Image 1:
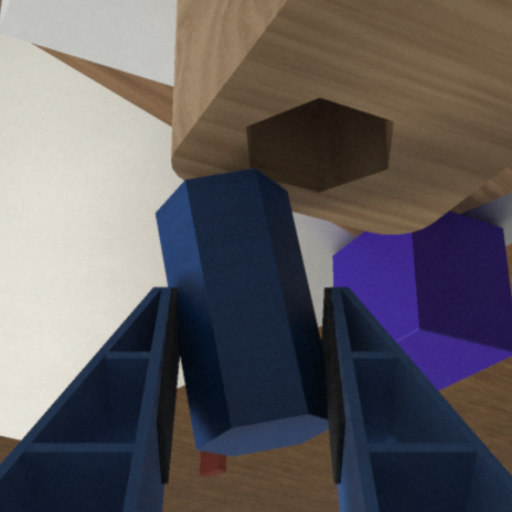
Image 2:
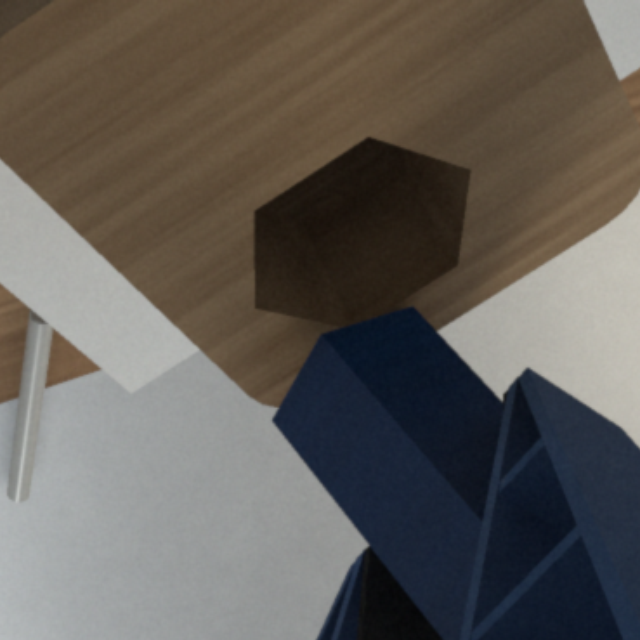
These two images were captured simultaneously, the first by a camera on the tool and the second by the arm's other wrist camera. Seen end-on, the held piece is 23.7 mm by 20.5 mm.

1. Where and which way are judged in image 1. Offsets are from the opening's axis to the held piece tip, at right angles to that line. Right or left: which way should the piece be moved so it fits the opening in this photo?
right

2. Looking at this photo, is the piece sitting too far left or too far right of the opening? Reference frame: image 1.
It's sitting too far left.

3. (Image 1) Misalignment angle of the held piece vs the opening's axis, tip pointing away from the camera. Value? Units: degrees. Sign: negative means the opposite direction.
-5

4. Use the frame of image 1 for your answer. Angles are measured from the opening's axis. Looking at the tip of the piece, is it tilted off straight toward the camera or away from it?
Toward

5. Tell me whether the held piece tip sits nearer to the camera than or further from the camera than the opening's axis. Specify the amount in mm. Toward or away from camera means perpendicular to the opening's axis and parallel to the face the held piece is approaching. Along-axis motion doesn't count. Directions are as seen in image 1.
10 mm further

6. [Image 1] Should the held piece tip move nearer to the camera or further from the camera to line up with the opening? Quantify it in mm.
10 mm nearer

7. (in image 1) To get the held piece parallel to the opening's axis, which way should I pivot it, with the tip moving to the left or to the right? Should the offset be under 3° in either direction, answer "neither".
right
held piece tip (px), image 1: (221, 202)
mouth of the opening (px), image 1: (319, 148)
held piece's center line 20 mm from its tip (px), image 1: (242, 306)
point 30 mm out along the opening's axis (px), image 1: (325, 310)
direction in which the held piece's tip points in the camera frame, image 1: [-0.19, -0.93, 0.32]
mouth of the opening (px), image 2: (361, 239)
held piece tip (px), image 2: (362, 390)
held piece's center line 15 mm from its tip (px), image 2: (431, 470)
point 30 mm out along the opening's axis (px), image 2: (469, 445)
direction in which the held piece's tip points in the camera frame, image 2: [-0.54, -0.64, 0.55]
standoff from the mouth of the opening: 4 mm
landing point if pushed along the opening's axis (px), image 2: (351, 366)
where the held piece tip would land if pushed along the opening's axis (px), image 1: (221, 183)
